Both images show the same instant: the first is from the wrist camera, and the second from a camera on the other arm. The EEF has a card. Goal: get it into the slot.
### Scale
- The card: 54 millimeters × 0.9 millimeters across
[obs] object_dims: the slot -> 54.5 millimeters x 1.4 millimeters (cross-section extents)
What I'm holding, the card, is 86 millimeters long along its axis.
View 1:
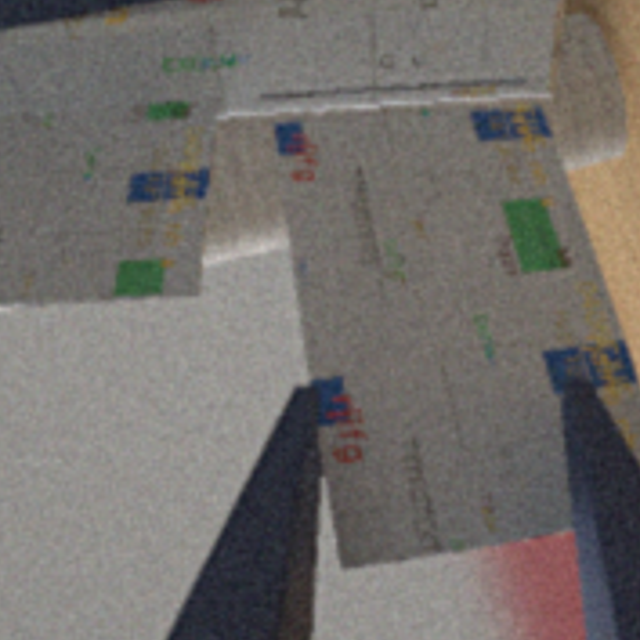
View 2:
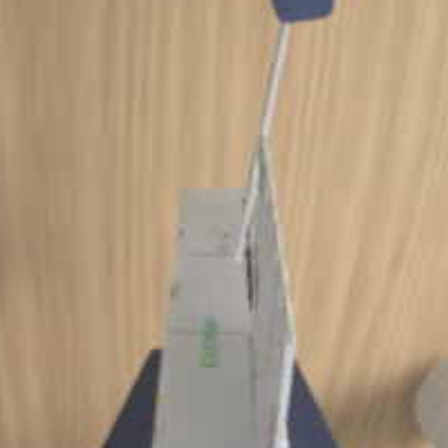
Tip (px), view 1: [410, 110]
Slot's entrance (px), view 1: [395, 88]
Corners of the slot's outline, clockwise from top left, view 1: [265, 94], [522, 78], [521, 84], [266, 100]
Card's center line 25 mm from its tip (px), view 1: [436, 212]
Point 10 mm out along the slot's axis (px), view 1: [398, 119]
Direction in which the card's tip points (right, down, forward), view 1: [-0.21, -0.79, 0.58]
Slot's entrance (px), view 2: [247, 245]
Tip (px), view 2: [244, 214]
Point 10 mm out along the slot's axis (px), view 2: [248, 215]
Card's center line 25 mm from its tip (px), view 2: [262, 129]
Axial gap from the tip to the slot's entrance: 8.7 mm
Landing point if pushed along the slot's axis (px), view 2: [243, 240]
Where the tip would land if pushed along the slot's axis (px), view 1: [406, 84]
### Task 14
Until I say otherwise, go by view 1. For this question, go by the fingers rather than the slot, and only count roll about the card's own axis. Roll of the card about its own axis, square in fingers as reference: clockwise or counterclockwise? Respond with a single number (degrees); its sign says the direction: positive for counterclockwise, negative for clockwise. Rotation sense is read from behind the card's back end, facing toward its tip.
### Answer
-10
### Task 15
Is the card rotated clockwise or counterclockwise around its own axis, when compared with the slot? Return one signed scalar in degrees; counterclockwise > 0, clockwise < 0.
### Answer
-6
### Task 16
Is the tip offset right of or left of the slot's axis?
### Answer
Right
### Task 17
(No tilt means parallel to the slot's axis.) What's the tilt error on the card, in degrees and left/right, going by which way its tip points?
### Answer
5° left
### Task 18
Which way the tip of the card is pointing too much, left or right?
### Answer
It points too much to the left.
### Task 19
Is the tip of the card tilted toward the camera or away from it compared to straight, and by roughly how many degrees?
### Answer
Toward the camera, 10°
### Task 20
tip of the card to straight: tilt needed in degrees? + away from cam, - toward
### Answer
+10°
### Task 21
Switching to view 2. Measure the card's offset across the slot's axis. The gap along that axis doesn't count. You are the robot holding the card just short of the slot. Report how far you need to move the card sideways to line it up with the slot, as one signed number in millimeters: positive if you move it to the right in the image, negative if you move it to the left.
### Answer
+1.1 mm
